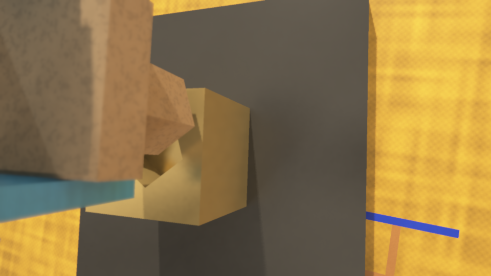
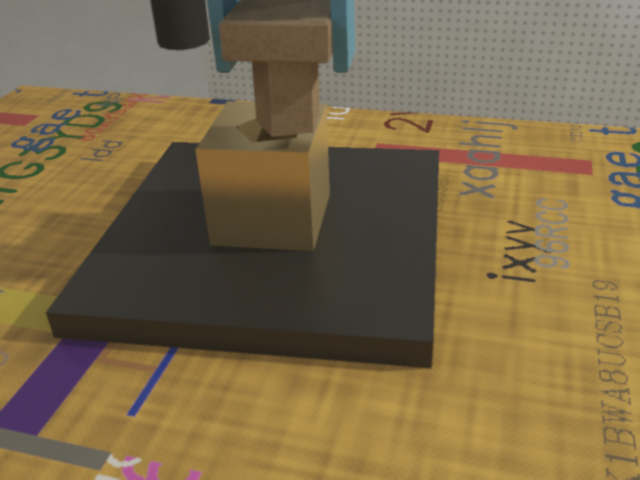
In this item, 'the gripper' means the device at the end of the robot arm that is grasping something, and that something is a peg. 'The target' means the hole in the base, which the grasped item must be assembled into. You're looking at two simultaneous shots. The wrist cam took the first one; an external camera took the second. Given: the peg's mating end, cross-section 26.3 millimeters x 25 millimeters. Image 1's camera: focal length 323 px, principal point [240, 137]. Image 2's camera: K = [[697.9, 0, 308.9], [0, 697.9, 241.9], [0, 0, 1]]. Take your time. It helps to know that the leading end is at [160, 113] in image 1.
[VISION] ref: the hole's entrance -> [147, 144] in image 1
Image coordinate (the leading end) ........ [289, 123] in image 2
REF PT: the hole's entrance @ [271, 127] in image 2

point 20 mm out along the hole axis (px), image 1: [106, 141]
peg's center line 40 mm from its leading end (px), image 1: [53, 85]
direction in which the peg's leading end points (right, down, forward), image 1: [0.35, 0.08, 0.93]
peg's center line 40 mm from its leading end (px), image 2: [284, 24]
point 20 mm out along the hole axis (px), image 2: [267, 82]
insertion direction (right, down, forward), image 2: [0.05, 0.83, 0.56]
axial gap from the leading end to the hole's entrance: 6.7 mm
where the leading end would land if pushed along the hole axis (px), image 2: [290, 138]
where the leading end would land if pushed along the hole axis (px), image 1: [171, 116]
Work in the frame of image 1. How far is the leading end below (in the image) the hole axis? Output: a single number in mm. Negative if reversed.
-11.3
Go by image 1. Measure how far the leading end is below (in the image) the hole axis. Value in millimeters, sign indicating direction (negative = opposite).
-11.3
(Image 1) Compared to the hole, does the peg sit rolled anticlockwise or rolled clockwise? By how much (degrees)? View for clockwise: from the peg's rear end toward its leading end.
0°
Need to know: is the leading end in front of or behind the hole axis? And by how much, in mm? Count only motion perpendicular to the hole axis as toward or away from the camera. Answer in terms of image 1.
in front, 8.4 mm
